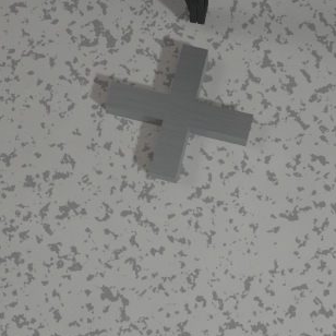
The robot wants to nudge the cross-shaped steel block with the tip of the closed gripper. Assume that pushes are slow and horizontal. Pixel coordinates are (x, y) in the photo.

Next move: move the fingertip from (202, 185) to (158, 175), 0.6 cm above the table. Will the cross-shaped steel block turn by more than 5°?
Yes.
